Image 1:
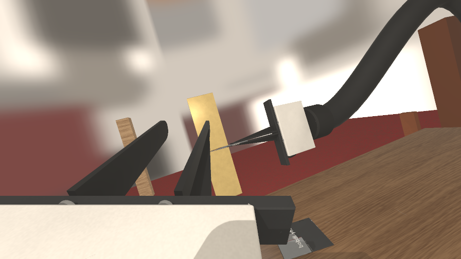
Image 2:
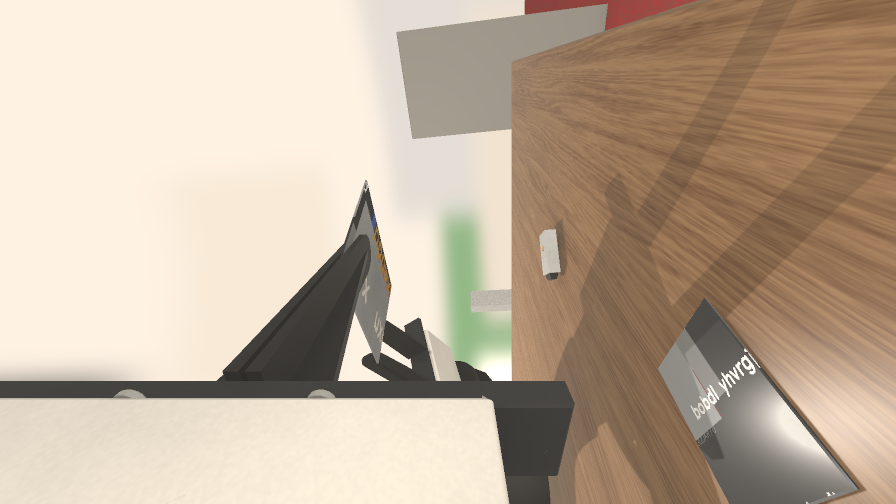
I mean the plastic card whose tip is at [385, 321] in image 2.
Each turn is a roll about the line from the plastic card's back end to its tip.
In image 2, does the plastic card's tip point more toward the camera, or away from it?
away
